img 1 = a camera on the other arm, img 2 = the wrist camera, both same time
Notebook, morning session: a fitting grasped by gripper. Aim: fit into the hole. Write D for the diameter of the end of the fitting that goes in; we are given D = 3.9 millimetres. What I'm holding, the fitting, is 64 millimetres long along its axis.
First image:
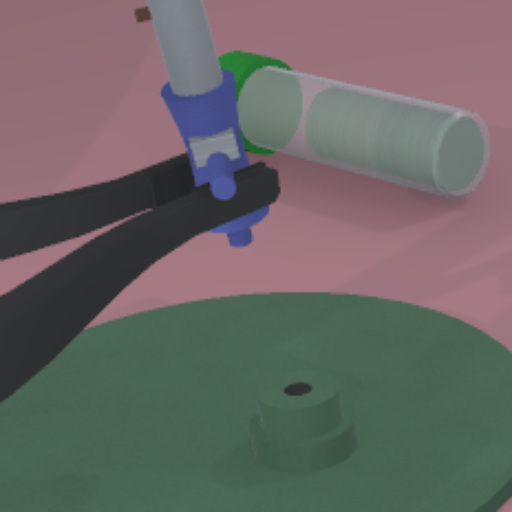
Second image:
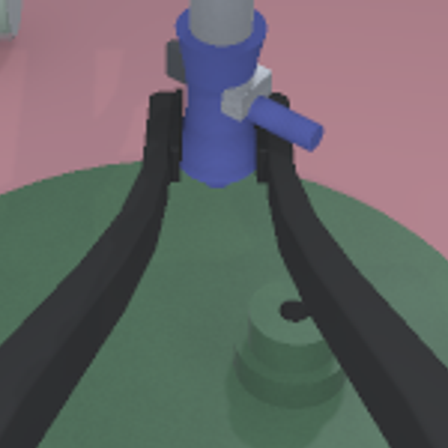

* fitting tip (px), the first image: (241, 241)
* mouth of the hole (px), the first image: (297, 389)
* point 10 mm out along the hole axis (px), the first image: (289, 334)
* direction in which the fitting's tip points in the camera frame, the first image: [0.16, 0.75, 0.64]
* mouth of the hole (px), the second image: (294, 310)
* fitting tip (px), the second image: (217, 179)
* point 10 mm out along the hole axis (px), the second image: (297, 259)
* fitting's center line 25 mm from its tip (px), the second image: (221, 39)
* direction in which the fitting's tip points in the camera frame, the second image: [-0.02, 0.80, 0.60]
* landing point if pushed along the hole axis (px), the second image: (214, 297)
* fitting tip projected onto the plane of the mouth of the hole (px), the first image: (261, 365)

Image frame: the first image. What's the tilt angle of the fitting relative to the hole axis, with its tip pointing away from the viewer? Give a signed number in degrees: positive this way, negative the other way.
5

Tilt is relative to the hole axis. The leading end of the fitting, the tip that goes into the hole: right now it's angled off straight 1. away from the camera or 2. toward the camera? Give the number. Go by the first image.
1

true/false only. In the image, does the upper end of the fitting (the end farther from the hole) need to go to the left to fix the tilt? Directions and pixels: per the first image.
false

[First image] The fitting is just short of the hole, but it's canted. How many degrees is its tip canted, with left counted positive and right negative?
-6°

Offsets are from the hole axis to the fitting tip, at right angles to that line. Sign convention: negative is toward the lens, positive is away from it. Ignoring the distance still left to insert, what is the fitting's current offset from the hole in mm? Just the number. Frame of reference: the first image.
10.9

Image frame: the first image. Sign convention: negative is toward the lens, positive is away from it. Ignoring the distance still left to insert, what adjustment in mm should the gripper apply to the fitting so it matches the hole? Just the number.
-10.9

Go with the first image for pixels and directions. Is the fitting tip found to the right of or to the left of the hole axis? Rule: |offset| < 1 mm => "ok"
left
